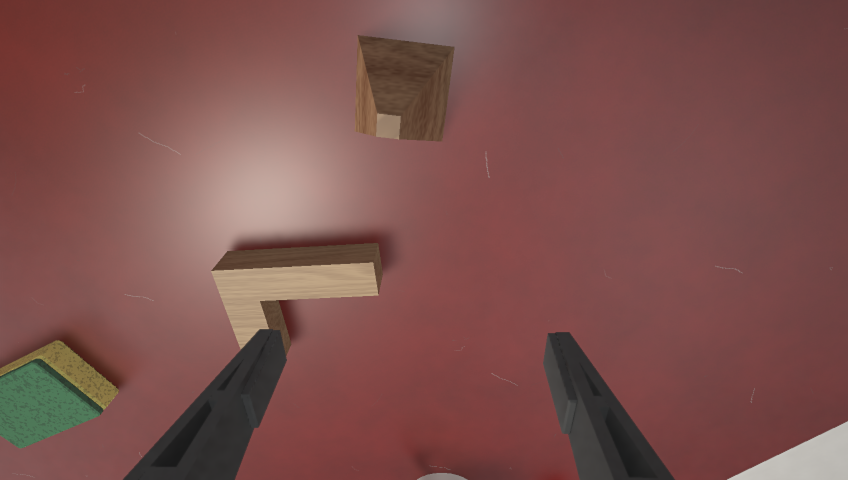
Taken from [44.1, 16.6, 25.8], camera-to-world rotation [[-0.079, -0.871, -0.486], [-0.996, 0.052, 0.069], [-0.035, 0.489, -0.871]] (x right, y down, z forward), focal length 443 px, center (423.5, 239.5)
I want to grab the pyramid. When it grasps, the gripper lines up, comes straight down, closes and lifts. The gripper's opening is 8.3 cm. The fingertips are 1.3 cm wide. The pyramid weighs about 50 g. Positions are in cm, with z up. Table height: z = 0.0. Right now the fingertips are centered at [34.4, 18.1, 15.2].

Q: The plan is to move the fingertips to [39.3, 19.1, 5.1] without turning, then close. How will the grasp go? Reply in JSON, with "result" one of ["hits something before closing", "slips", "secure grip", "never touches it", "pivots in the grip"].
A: {"result": "secure grip"}

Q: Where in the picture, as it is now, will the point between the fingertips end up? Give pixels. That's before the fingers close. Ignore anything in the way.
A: [394, 114]
